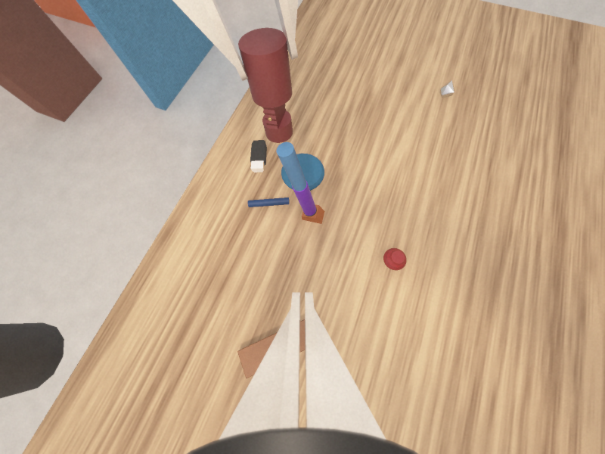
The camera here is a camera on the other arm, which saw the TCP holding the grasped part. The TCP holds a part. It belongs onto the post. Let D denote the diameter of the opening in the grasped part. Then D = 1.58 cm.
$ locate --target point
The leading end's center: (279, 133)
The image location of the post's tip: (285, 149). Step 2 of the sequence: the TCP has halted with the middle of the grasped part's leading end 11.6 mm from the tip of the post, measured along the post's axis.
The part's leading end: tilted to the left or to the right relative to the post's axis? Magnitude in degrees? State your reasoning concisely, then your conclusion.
Leading end at (279, 133)
50 mm back along its center line: (267, 70)
If it were straight, that would be at (256, 76)
The difference has a component of 12.8 px to the right
At about 1.6 px/mm, that's 12.8 / 1.6 = 8.0 mm
Its back end leans asin(8.0 / 50) = 9° that way, so its leading end points to the left
Final answer: Left, 9 degrees

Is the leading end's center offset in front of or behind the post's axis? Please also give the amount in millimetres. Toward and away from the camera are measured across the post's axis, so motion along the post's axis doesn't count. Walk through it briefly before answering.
Leading end at (279, 133), post at (285, 149)
Gap along the axis ≈ 11.6 mm
Pushed straight on, it lands at (283, 142)
Its miss has a component of 6.8 px away from the viewer
Scale that way ≈ 0.92 px/mm
Offset = 6.8 / 0.92 = 7.4 mm
Final answer: Behind, 7.4 mm

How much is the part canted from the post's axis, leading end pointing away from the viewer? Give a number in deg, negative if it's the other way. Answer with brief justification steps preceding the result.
Leading end at (279, 133)
50 mm back along its center line: (267, 70)
If it were straight, that would be at (256, 76)
The difference has a component of 1.6 px away from the viewer
At about 1.04 px/mm, that's 1.6 / 1.04 = 1.5 mm
Its back end leans asin(1.5 / 50) = 2° that way, so its leading end points toward the viewer
Final answer: -2

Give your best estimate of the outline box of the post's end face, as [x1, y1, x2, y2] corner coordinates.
[276, 142, 293, 156]

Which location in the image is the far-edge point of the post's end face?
(282, 142)

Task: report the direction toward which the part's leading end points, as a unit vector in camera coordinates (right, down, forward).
[0.06, 0.44, 0.89]
